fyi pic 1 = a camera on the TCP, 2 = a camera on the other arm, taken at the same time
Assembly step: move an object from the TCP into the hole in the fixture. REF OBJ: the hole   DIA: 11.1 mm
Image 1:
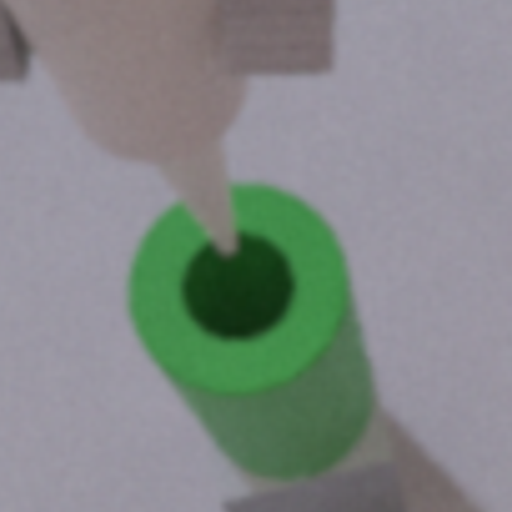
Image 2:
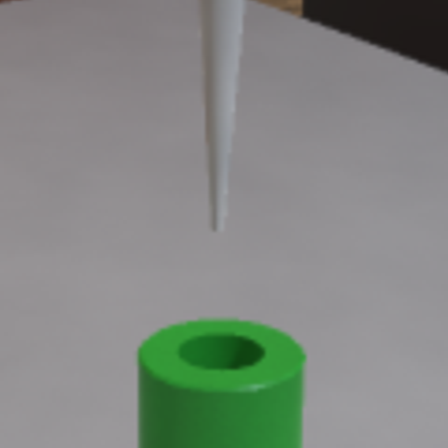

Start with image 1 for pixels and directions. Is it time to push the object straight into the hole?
Yes. It's lined up and straight, so push it straight in.
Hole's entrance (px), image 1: (238,286)
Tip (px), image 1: (227,245)
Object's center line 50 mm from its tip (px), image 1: (149,59)
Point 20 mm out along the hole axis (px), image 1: (214,235)
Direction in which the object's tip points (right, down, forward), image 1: [-0.07, 0.27, 0.96]
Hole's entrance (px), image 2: (221,351)
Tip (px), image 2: (217,228)
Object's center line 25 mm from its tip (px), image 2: (221,30)
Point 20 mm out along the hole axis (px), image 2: (224,203)
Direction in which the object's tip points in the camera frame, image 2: [-0.05, 0.91, 0.41]
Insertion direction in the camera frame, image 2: [-0.06, 0.91, 0.41]
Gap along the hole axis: 16.8 mm
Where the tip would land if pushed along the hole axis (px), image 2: (215,352)
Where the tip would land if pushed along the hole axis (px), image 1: (246,287)
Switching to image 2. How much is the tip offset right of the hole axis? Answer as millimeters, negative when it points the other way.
-0.8
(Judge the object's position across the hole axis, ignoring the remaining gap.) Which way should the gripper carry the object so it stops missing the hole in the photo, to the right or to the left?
It should carry it to the right.
